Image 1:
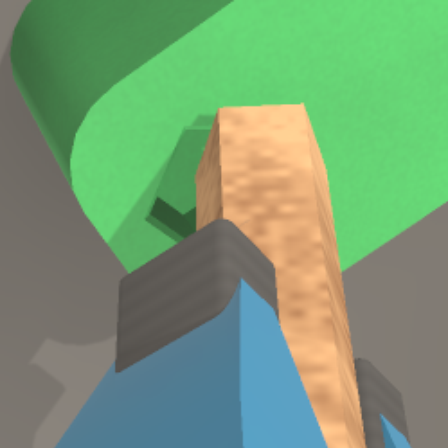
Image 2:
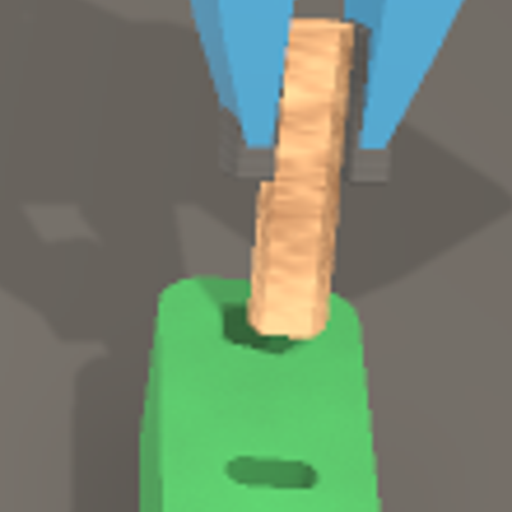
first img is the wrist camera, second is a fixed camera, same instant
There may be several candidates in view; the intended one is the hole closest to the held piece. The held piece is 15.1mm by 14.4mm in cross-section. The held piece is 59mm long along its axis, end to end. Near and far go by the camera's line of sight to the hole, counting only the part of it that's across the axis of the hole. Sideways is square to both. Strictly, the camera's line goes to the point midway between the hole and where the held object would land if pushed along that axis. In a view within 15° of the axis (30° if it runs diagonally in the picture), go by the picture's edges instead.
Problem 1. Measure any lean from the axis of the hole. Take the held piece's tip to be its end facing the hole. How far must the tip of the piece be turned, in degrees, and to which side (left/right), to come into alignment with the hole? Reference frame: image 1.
21 degrees, left
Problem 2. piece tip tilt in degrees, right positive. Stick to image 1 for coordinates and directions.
21
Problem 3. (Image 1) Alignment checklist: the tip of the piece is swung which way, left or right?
right
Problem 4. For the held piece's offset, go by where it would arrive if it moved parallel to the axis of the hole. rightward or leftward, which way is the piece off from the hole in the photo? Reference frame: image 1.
rightward
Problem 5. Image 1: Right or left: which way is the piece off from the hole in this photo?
It's off to the right.
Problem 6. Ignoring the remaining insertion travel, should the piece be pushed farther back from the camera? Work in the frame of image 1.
Yes.
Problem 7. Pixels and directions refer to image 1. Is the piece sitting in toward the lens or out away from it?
in
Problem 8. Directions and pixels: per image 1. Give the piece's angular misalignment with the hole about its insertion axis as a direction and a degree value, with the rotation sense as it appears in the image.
anticlockwise 11 deg
